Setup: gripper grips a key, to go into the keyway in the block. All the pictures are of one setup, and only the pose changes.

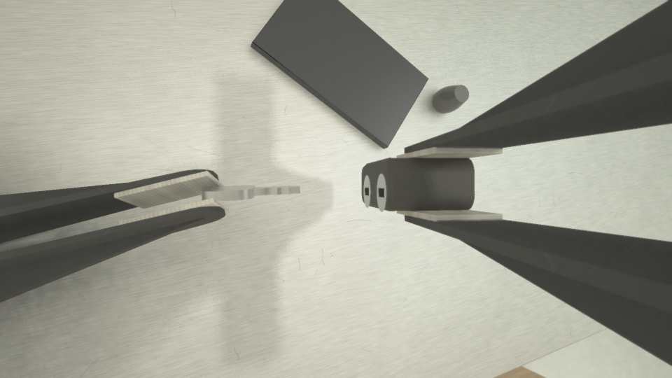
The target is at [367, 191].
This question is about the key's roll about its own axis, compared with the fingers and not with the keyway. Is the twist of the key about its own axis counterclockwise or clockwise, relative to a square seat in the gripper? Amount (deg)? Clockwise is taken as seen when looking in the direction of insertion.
Clockwise, 21°

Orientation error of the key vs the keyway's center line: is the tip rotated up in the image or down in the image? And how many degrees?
Up, 2°

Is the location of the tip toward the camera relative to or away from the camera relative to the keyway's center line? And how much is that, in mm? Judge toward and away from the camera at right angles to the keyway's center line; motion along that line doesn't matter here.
Toward, 2.1 mm
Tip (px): [299, 189]

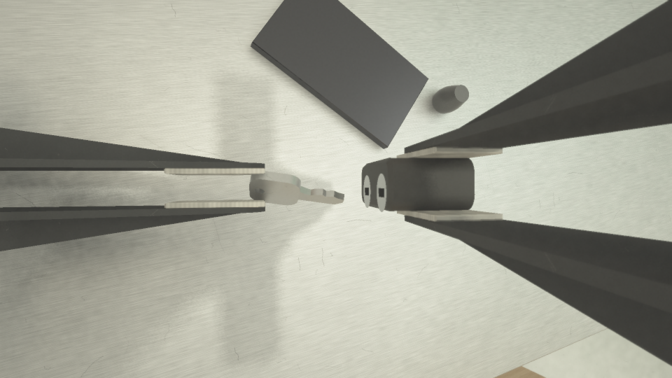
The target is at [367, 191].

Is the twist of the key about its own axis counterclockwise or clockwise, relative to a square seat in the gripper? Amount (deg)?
Counterclockwise, 28°

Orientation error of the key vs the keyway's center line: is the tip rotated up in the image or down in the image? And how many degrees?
Down, 8°

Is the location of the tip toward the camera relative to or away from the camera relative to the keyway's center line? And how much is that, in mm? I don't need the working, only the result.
Toward, 3.9 mm
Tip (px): [343, 198]

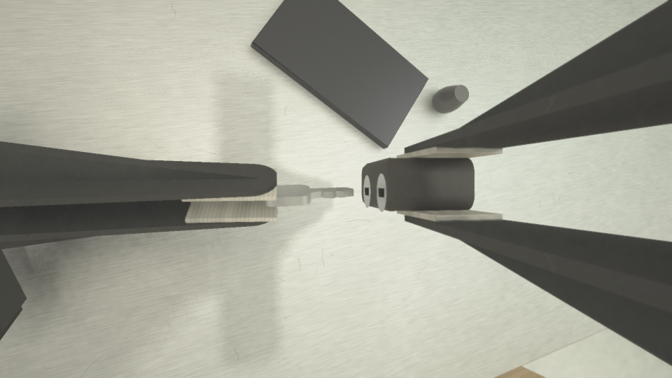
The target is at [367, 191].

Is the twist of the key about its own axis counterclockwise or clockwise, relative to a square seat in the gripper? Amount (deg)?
Counterclockwise, 17°

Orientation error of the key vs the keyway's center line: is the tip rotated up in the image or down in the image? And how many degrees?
Up, 2°

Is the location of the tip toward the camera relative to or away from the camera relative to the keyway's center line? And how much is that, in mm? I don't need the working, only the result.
Away, 1.4 mm
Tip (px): [353, 192]

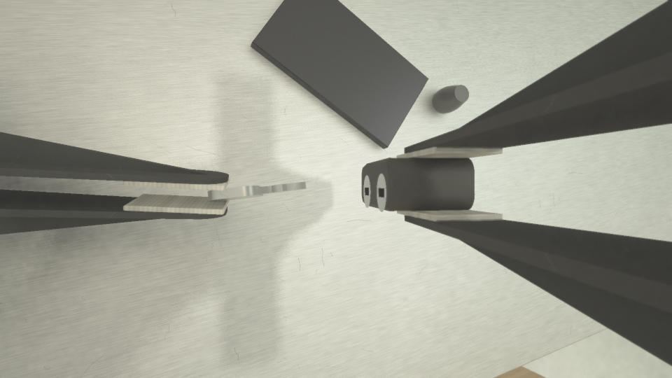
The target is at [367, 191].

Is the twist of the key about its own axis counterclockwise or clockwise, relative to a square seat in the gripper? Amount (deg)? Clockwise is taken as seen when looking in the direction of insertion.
Counterclockwise, 13°

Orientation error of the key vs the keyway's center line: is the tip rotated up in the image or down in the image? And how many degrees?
Up, 7°

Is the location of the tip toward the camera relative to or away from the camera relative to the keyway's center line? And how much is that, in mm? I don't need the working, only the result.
Toward, 4.3 mm
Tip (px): [305, 185]

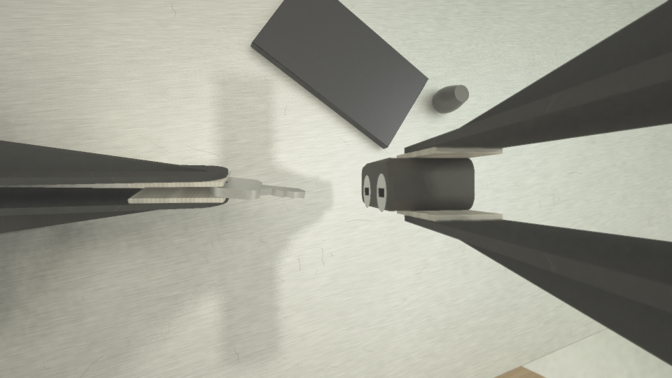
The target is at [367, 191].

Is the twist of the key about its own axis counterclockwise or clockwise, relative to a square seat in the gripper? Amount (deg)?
0°

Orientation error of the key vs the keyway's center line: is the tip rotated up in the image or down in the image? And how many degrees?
Down, 6°

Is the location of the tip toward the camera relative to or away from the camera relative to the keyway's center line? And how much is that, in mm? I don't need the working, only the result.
Away, 3.1 mm
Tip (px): [304, 194]

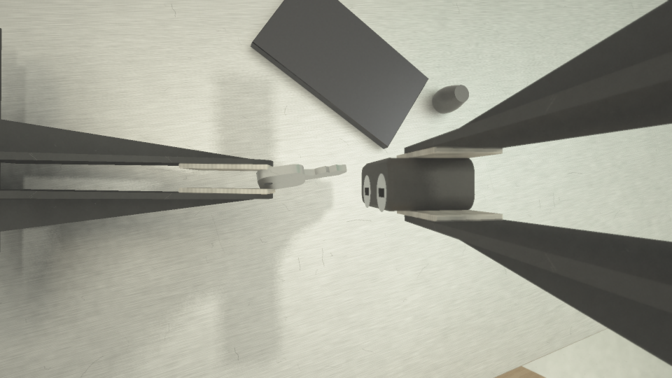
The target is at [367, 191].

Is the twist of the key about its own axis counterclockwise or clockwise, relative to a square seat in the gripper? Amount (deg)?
Counterclockwise, 16°

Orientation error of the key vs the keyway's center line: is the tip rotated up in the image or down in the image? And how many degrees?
Up, 8°

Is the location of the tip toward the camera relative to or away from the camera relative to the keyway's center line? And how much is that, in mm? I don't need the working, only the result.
Away, 4.8 mm
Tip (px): [346, 168]

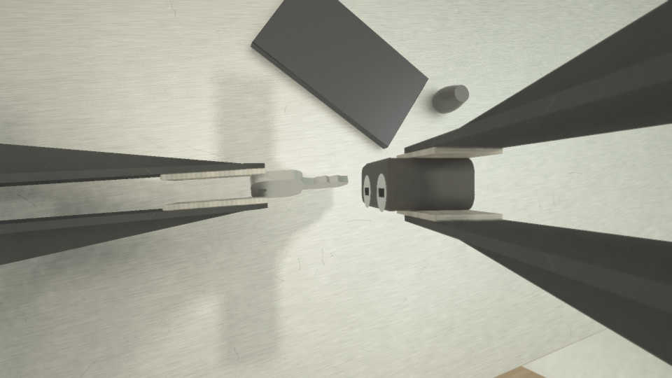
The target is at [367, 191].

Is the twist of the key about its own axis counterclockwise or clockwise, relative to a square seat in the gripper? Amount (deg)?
Counterclockwise, 20°

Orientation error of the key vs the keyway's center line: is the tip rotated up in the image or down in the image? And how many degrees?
Up, 4°

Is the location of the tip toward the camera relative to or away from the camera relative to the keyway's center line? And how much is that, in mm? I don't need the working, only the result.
Toward, 8.0 mm
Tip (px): [347, 180]

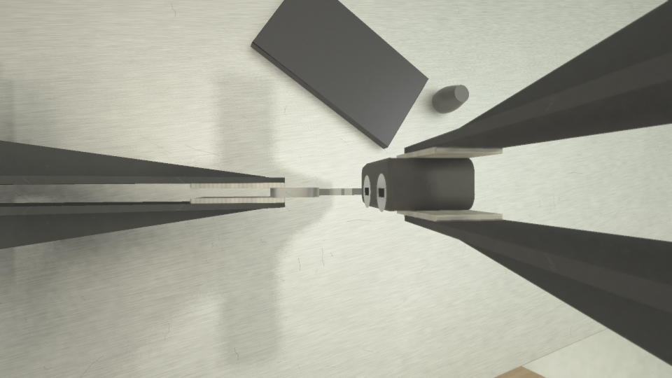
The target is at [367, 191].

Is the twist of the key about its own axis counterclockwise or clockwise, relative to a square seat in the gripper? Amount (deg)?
0°

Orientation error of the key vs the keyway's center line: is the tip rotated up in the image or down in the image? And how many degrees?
0°

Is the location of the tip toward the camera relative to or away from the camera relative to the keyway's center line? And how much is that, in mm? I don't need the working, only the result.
0.0 mm
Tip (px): [361, 191]
